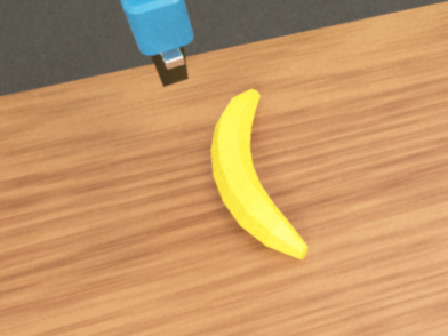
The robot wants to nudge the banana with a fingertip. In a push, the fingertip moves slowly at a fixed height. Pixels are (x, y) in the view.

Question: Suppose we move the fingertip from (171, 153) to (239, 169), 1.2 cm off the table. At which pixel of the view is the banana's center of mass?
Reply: (243, 168)

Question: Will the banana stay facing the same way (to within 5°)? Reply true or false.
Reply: true
